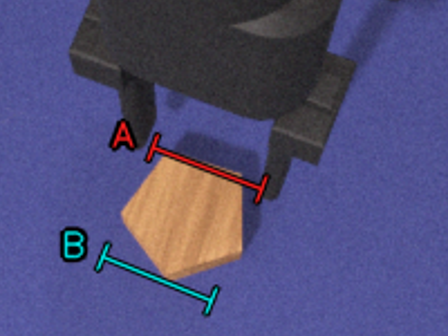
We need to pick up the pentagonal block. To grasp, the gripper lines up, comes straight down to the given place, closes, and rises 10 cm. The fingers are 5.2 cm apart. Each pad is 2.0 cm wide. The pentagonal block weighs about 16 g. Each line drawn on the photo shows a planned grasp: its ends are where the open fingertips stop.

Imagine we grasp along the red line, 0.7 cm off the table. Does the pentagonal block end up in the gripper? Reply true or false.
true
